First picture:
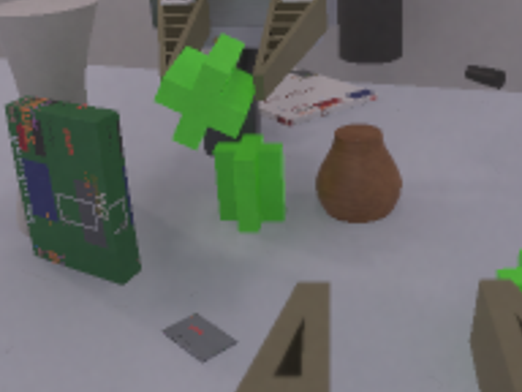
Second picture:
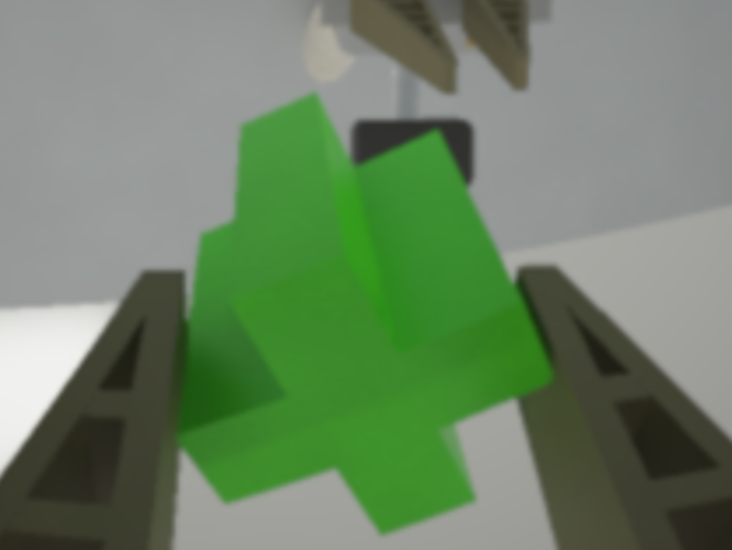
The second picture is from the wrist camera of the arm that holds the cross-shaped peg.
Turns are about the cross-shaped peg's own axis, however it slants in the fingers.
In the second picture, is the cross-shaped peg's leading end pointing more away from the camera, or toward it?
Away

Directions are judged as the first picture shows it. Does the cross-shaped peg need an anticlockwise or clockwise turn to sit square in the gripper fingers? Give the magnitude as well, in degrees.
Anticlockwise, 26.2°

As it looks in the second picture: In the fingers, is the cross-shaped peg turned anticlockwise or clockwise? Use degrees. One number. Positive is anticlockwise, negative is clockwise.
26.2
